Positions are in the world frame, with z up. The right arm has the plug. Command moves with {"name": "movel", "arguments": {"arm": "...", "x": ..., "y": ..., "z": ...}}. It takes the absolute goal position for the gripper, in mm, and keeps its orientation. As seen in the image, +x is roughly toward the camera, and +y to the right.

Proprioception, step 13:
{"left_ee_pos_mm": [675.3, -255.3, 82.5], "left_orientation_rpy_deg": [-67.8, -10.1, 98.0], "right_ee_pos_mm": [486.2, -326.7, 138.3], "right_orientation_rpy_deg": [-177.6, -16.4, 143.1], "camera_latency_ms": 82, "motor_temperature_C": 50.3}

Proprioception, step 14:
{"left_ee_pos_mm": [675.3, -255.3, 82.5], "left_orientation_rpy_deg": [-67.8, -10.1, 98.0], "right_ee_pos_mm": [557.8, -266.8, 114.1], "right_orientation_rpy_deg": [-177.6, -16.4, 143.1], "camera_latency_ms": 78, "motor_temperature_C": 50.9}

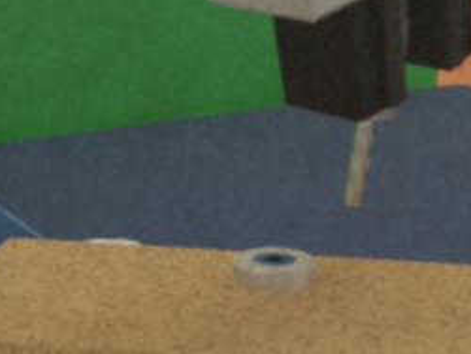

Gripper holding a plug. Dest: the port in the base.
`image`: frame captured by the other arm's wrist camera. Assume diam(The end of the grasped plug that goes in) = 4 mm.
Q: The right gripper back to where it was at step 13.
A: {"name": "movel", "arguments": {"arm": "right", "x": 486.2, "y": -326.7, "z": 138.3}}
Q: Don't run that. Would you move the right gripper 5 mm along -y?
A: {"name": "movel", "arguments": {"arm": "right", "x": 557.8, "y": -271.8, "z": 114.1}}
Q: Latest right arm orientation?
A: [-177.6, -16.4, 143.1]
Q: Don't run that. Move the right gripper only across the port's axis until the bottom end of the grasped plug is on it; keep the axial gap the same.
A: {"name": "movel", "arguments": {"arm": "right", "x": 569.8, "y": -280.8, "z": 114.1}}
